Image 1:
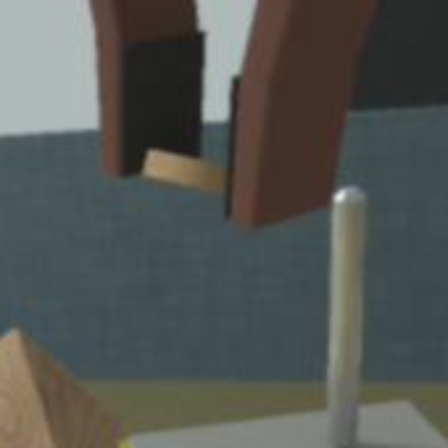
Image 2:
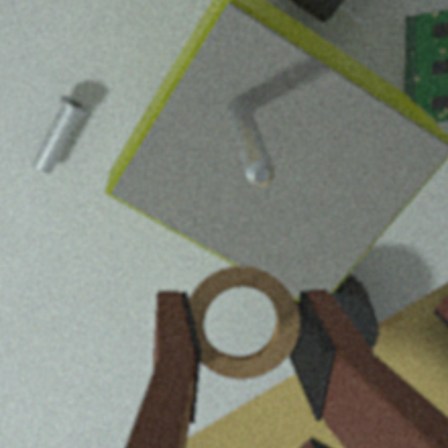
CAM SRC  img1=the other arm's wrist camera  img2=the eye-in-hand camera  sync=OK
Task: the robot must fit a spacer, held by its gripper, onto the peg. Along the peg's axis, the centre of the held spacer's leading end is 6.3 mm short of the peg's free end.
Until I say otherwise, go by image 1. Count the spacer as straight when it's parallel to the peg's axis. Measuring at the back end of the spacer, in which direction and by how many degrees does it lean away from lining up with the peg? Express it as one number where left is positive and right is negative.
-15°

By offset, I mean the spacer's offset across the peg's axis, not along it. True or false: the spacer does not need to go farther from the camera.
False

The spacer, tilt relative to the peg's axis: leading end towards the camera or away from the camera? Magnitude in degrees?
15° towards
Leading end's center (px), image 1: x=214, y=192
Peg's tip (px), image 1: x=350, y=189
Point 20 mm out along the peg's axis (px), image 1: x=353, y=82
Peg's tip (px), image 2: x=261, y=176
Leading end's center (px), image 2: x=239, y=320
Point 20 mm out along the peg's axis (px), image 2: x=274, y=213
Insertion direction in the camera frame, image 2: [0.05, -0.48, 0.87]
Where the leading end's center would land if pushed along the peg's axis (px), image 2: x=237, y=306
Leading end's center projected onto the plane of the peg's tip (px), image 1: x=214, y=227
